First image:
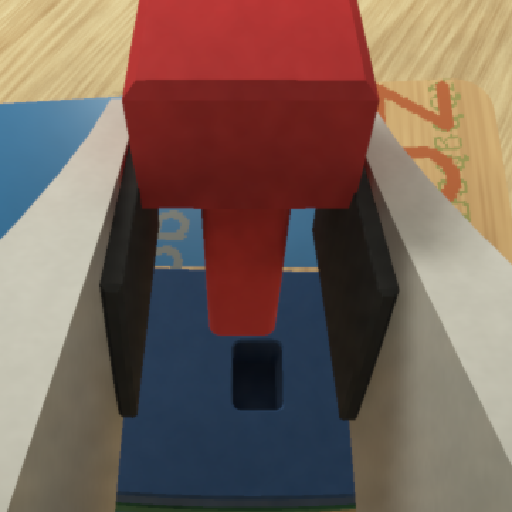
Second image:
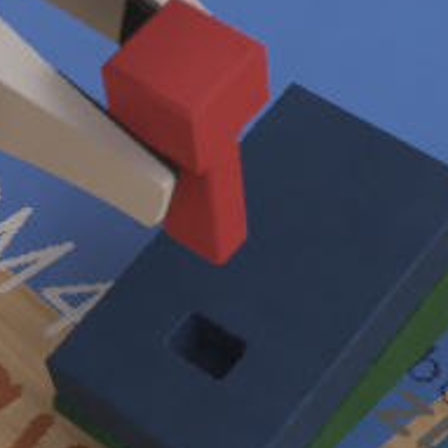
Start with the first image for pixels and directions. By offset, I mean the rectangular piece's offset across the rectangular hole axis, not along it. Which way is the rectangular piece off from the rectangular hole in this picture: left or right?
left

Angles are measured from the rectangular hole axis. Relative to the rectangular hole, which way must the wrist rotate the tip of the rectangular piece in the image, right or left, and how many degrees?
Left, 3 degrees
